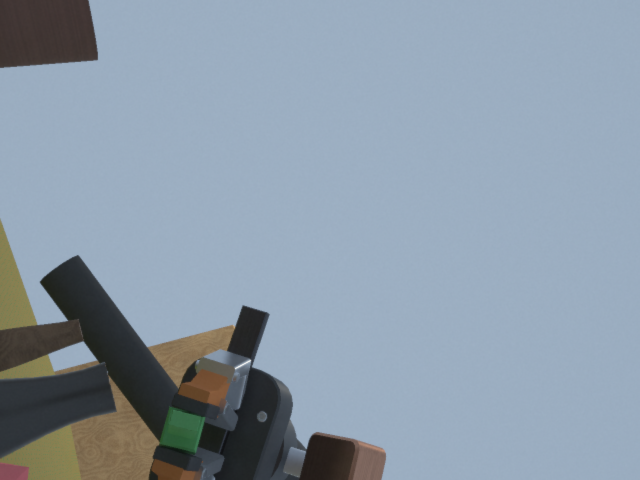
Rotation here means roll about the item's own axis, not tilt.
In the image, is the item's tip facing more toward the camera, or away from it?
Toward
